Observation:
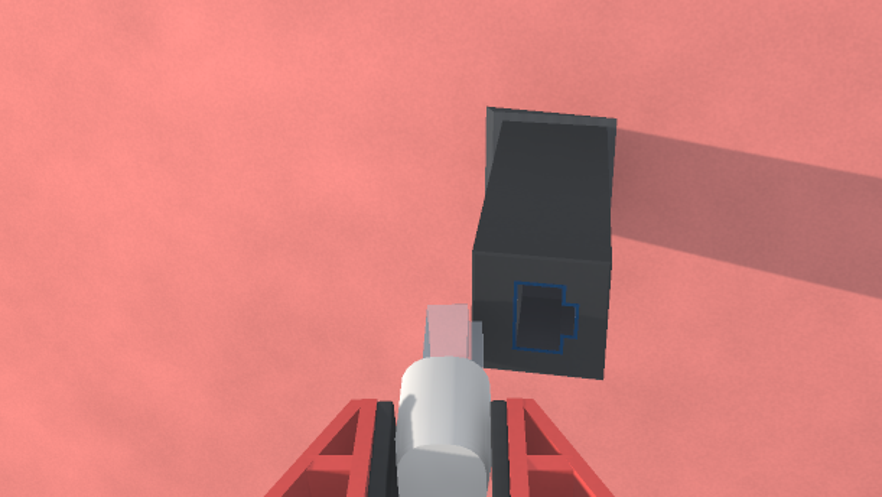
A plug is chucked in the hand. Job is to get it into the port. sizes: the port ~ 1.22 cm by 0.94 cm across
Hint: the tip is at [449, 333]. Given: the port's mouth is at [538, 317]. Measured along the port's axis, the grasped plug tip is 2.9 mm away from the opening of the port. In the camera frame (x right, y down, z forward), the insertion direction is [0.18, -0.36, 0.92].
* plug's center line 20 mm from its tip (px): [445, 417]
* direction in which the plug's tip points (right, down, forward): [0.06, -0.36, 0.93]
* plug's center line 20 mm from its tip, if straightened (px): [429, 416]
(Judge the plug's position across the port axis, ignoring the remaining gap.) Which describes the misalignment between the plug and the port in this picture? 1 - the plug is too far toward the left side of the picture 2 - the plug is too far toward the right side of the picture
1
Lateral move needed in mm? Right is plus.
14.0 mm
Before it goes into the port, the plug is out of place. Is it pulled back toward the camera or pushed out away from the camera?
Pushed out
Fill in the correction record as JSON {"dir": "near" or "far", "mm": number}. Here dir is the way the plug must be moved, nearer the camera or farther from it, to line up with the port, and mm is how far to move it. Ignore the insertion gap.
{"dir": "near", "mm": 4.3}
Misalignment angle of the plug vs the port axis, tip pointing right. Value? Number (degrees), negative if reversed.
-7
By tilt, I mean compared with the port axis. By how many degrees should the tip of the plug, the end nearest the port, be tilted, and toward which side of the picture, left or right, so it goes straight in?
7° to the right
